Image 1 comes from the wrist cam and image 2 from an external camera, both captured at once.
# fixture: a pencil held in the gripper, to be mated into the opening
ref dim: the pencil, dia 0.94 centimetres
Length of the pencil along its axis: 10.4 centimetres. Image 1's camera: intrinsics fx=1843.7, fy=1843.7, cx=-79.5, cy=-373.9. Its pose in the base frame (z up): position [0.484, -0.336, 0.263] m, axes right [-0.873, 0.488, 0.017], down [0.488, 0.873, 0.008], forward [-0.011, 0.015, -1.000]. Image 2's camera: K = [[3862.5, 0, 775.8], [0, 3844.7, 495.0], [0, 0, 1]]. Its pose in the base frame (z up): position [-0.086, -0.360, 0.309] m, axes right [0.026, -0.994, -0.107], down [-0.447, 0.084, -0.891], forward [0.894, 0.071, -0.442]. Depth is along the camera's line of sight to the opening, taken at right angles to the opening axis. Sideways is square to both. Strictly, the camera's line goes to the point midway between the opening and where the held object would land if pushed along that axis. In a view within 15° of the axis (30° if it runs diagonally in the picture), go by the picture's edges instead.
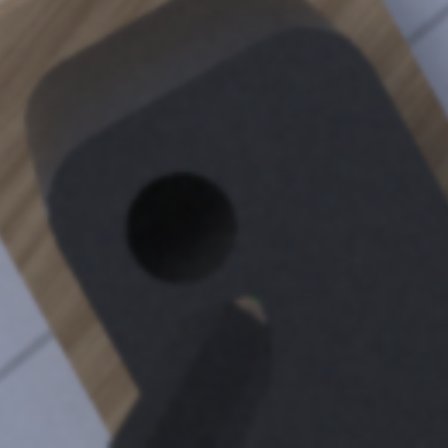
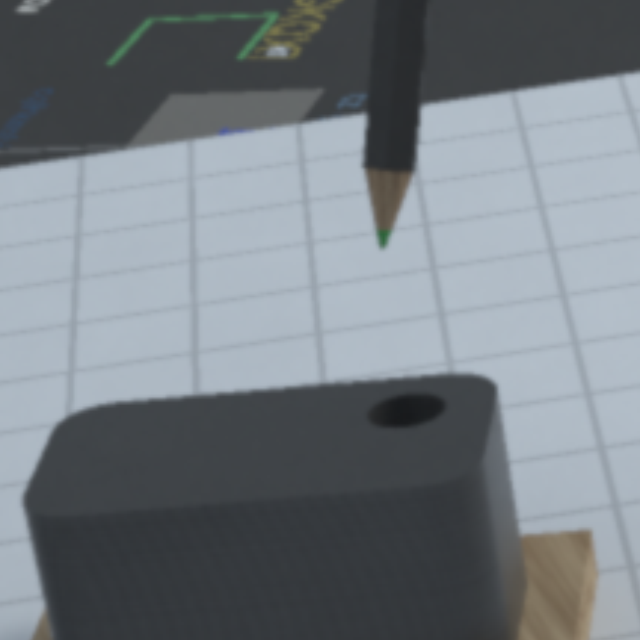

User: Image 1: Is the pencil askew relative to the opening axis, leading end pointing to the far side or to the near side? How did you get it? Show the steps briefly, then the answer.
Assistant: Leading end at (254, 301)
30 mm back along its center line: (191, 418)
If it were straight, that would be at (323, 432)
The difference has a component of 60.9 px to the near side
At about 11.52 px/mm, that's 60.9 / 11.52 = 5.3 mm
Its back end leans asin(5.3 / 30) = 10° that way, so its leading end points to the far side
Final answer: far side
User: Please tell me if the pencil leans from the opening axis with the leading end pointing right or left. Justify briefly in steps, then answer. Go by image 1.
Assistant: Leading end at (254, 301)
30 mm back along its center line: (191, 418)
If it were straight, that would be at (323, 432)
The difference has a component of 112.2 px left
At about 11.61 px/mm, that's 112.2 / 11.61 = 9.7 mm
Its back end leans asin(9.7 / 30) = 19° that way, so its leading end points right
Final answer: right
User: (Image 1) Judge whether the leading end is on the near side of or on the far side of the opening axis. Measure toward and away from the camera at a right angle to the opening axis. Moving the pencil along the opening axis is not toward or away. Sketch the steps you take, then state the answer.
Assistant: Image 1: leading end at (254, 301), opening at (181, 228)
Image 2: leading end at (382, 249), opening at (406, 410)
Let g be the gap along the axis, d the offset away from image 1's camera, and s the offset to the right in image 1
s ≈ 3.5 mm
In image 1 it looks 9.4 mm out along the axis: 0.35 g + 0.94 d - 0.02 s = 9.4
In image 2 it looks 26.3 mm out along the axis: 0.91 g + 0.09 d - 0.4 s = 26.3
Solving: g = 30.6 mm, d = -1.3 mm
Final answer: near side
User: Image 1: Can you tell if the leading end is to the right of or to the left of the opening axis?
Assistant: right
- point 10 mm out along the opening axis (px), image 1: (195, 257)
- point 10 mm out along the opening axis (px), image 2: (397, 356)
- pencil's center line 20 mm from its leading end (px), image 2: (392, 125)
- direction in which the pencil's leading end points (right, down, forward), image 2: [-0.10, 0.98, 0.14]
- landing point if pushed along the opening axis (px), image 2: (410, 419)
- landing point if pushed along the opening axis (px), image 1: (203, 205)
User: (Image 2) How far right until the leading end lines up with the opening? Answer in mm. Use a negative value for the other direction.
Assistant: -0.4
